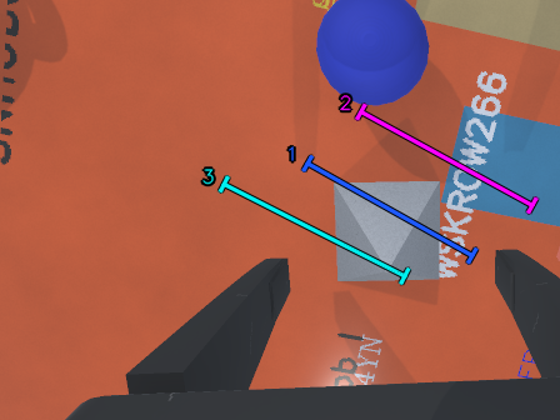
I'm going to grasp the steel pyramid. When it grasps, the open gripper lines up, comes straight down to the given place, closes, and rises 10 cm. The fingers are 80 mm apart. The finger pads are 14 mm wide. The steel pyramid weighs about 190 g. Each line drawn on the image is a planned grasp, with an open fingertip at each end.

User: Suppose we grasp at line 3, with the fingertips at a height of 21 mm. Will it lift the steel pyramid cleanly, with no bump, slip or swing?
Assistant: No.
